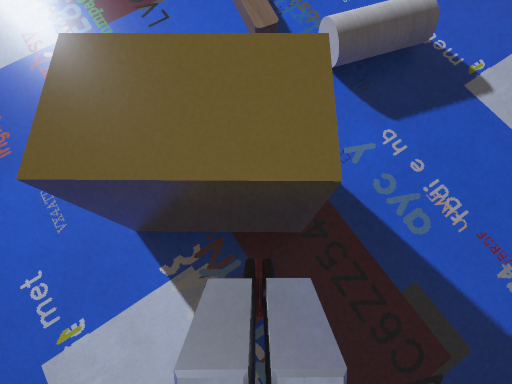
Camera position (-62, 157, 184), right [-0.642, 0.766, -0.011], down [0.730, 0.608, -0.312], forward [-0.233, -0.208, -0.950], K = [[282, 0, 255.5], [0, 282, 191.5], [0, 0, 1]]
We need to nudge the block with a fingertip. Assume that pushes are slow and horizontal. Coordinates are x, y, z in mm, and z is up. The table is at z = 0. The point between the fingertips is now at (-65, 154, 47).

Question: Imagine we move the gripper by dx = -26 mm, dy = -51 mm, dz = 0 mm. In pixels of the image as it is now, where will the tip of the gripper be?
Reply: (215, 170)

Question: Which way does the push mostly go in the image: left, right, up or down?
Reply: up

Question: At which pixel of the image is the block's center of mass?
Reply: (208, 156)

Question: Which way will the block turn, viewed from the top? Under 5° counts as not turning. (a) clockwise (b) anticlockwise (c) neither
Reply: c

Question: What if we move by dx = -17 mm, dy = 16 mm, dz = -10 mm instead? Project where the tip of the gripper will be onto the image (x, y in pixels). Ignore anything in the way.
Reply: (305, 270)

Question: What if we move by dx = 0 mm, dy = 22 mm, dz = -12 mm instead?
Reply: (293, 306)

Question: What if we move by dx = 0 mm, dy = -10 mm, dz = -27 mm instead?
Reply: (245, 265)

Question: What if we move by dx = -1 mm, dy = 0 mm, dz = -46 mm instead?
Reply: (260, 276)

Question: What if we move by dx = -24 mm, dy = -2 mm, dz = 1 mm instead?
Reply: (287, 232)

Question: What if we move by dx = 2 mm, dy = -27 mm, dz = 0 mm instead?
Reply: (213, 242)

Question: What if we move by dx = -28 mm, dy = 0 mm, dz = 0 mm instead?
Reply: (296, 229)
